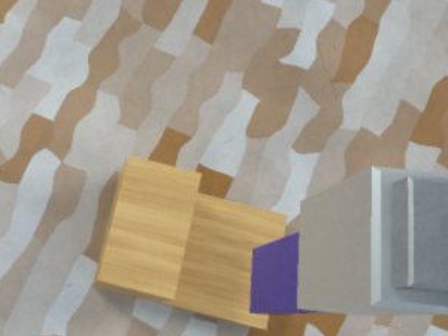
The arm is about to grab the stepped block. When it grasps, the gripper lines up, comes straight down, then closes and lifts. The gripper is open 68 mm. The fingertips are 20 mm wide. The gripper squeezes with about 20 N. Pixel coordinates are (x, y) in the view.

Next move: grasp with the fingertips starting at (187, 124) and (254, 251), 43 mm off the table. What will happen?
A finger catches its edge, and pushes it aside.
